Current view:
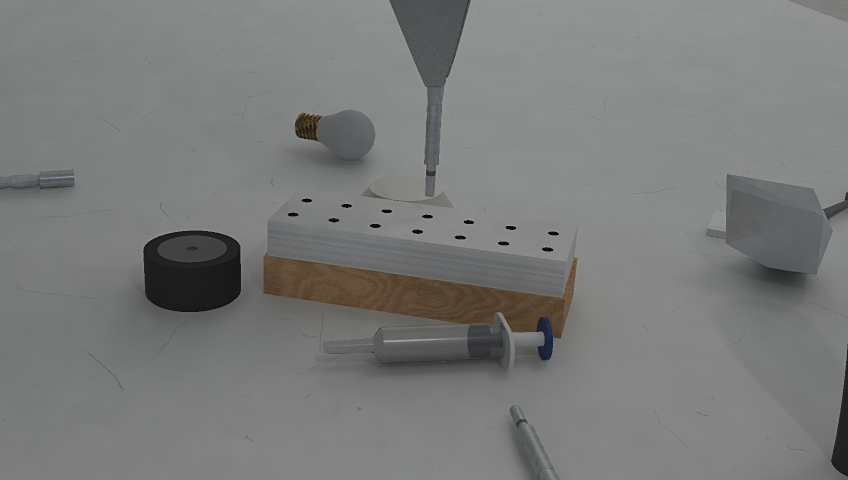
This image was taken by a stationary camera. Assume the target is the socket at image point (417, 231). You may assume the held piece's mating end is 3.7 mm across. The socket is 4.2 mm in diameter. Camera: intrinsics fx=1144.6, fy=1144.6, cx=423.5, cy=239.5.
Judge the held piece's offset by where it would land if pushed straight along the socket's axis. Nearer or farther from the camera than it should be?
farther

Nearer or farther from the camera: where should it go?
nearer

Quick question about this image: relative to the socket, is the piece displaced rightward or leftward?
It's displaced rightward.
